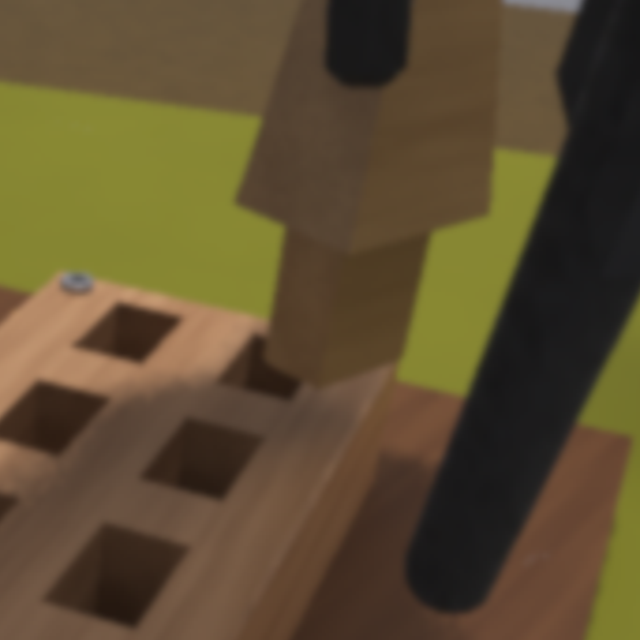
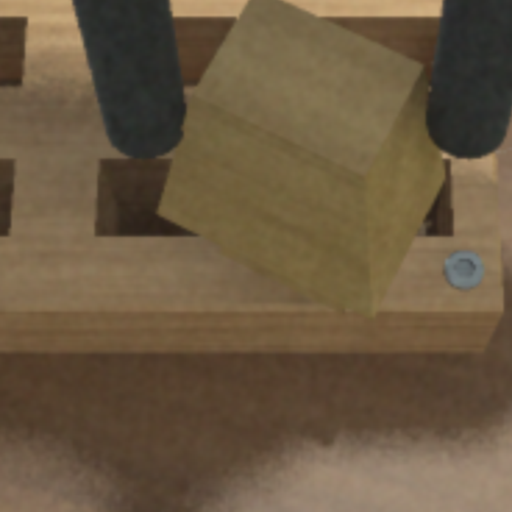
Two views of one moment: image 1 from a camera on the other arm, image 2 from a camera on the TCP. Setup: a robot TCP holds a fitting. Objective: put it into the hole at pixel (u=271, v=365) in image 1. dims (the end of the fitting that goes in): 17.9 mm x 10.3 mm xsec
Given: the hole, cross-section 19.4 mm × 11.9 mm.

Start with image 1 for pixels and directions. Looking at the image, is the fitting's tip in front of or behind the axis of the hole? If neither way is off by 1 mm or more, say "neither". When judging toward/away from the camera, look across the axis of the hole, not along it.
In front
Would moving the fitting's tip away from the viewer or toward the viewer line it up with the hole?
Away
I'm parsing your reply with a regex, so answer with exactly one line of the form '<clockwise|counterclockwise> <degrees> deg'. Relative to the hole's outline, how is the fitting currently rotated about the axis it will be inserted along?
clockwise 27 deg
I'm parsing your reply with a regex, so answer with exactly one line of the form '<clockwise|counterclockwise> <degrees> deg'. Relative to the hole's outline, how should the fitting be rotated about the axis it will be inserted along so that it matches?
counterclockwise 27 deg
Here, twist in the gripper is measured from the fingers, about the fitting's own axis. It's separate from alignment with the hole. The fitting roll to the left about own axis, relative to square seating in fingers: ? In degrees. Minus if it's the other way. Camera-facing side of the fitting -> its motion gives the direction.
27
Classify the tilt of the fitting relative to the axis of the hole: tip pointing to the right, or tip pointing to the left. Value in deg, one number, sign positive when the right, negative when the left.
0
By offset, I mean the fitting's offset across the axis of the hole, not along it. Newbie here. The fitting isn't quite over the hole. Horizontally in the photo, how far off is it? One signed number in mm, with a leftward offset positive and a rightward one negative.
-8.8 mm
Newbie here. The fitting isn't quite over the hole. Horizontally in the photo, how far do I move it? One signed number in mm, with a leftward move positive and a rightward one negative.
+8.8 mm
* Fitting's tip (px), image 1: x=333, y=362
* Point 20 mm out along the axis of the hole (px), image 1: x=291, y=238
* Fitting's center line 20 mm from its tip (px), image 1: x=360, y=221
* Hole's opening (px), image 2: x=384, y=197
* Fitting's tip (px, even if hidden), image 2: x=299, y=253
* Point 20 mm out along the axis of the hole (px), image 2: x=393, y=141
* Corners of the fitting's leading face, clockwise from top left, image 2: x=260, y=195, x=372, y=250, x=339, y=313, x=225, y=256
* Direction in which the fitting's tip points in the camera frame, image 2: [-0.02, 0.35, 0.94]
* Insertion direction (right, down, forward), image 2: [0.00, 0.35, 0.94]
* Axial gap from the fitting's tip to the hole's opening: 8.7 mm
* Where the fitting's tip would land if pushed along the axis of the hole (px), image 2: x=299, y=273
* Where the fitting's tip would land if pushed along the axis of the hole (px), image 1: x=322, y=417
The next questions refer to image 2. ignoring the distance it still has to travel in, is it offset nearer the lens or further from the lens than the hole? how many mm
nearer the lens, 12.4 mm
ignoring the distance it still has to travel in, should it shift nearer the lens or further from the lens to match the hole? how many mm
further from the lens, 12.4 mm
